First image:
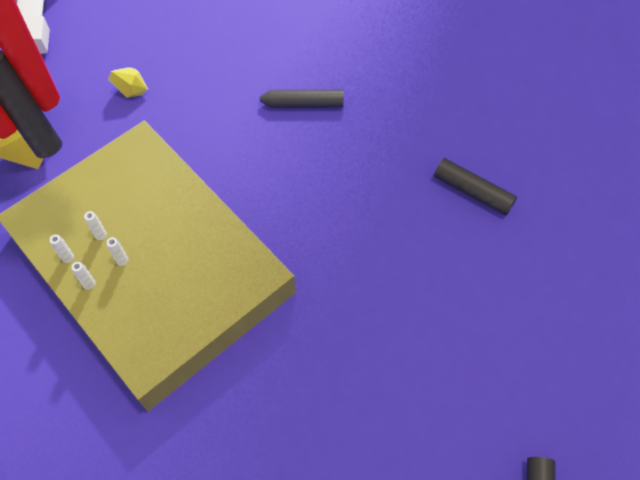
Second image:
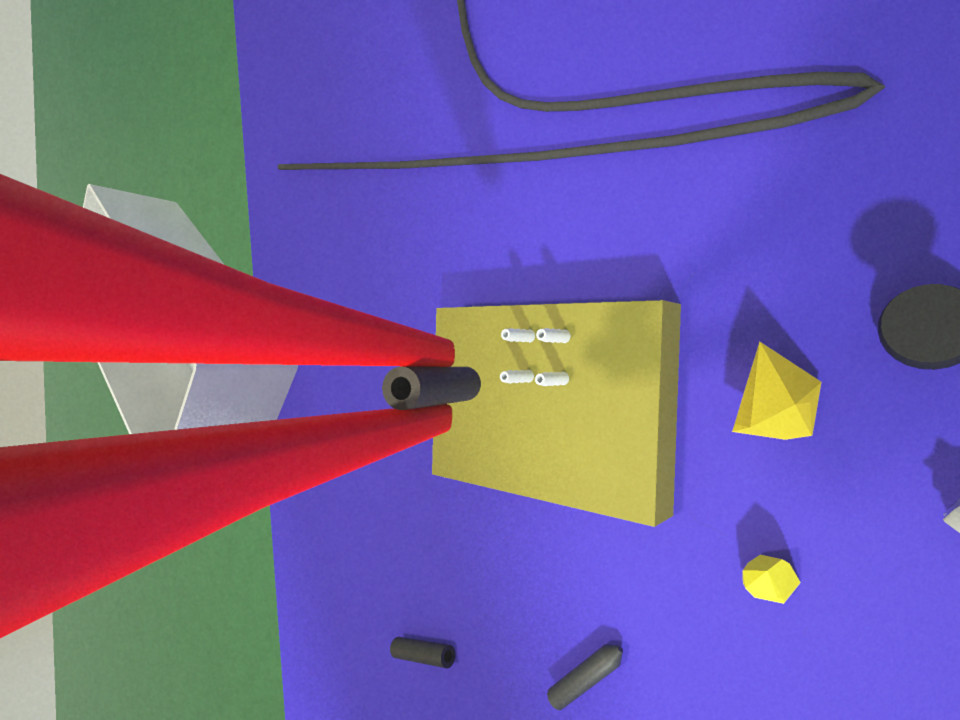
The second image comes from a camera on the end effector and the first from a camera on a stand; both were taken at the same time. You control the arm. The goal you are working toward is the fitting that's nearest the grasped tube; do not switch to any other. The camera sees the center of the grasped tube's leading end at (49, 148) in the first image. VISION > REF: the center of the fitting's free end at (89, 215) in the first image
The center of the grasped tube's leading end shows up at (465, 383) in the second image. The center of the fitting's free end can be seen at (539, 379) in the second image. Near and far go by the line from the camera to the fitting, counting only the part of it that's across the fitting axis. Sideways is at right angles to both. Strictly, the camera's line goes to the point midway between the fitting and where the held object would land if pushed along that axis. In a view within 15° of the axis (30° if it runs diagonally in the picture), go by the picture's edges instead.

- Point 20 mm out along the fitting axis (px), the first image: (72, 186)
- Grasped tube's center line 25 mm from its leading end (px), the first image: (6, 87)
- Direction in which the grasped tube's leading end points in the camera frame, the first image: [0.22, 0.64, 0.74]
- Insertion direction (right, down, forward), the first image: [0.00, 0.47, 0.88]
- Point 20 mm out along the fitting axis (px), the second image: (503, 381)
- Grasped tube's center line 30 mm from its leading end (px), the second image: (411, 387)
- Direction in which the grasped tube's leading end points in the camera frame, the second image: [0.38, 0.01, 0.93]
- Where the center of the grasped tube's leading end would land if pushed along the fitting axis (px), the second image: (545, 379)
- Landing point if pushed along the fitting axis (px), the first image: (86, 211)
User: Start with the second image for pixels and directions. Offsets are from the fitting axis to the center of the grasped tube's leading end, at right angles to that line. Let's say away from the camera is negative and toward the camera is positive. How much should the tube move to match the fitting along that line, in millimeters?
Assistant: -2.2 mm
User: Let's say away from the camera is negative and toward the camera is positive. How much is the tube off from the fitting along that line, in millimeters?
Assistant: +2.2 mm
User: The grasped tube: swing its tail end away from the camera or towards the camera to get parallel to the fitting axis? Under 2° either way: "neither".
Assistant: Away
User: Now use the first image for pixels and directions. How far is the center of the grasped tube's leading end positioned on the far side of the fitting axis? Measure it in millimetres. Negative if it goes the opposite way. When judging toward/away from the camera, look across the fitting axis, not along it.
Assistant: 2.2
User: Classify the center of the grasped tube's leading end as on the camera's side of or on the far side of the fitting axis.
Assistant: Far side
